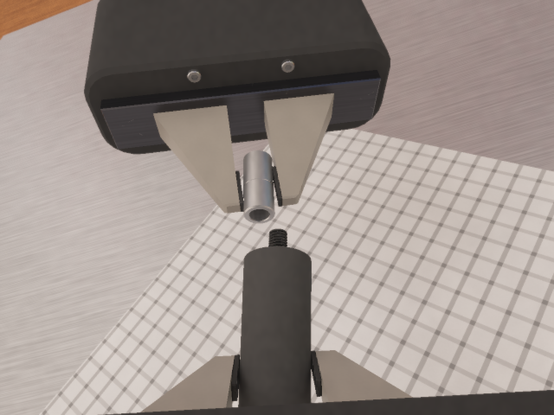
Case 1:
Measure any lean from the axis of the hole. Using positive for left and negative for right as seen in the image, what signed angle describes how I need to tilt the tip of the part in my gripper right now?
4°

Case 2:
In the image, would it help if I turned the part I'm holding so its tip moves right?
No

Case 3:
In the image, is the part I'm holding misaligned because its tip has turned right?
Yes

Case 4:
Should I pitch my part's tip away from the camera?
Yes.

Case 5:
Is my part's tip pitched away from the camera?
No.

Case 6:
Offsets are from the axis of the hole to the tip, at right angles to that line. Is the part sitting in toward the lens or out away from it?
out

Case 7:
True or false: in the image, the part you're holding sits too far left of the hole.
False

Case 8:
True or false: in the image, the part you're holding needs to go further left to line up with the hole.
True
